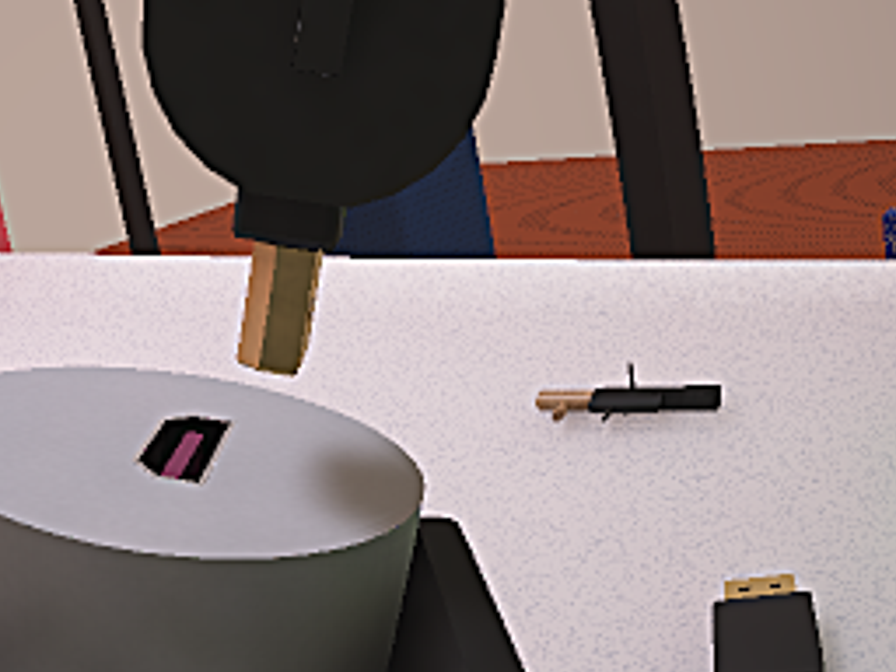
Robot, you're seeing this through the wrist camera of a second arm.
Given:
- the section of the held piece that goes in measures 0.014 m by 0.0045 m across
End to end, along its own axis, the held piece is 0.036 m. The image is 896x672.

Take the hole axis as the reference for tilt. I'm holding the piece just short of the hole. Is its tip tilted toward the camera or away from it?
Toward the camera.
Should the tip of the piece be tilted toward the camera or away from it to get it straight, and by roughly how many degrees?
Away from the camera, 6°
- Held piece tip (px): (272, 358)
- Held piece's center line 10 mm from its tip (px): (293, 226)
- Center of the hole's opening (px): (183, 445)
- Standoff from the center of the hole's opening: 8 mm
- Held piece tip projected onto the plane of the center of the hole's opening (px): (258, 457)
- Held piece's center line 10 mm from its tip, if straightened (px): (291, 227)
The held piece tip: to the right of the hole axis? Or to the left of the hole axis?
Right
